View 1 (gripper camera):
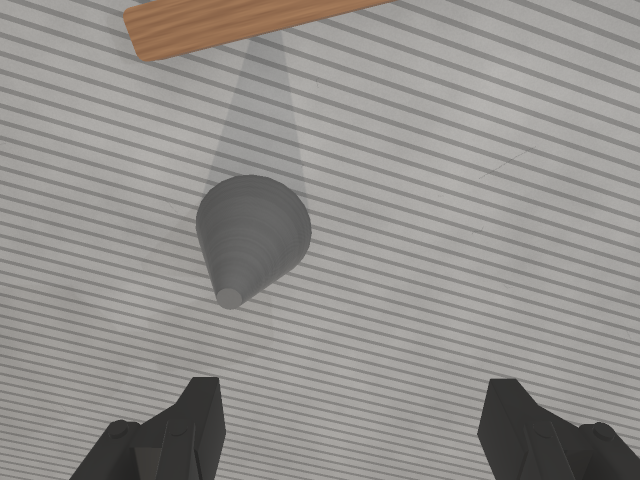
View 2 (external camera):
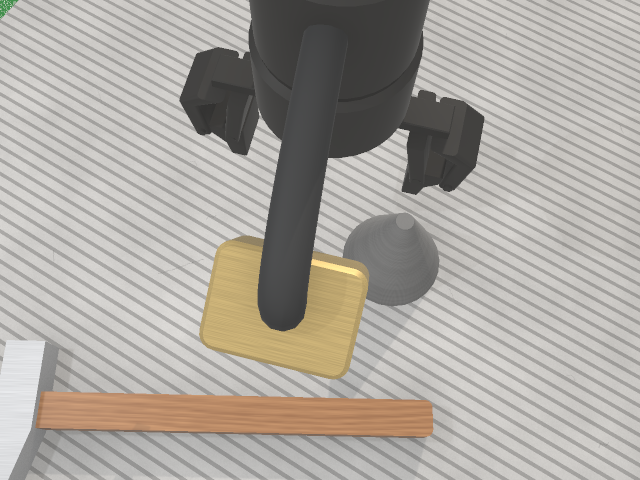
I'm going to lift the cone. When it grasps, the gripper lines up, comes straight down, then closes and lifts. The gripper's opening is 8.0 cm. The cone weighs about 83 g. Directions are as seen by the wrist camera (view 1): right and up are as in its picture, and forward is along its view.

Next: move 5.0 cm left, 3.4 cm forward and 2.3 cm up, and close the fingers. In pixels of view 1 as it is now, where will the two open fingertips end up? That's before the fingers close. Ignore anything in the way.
(114, 312) and (319, 313)

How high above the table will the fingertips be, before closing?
8.1 cm

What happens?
The fingers miss it, and close on air.
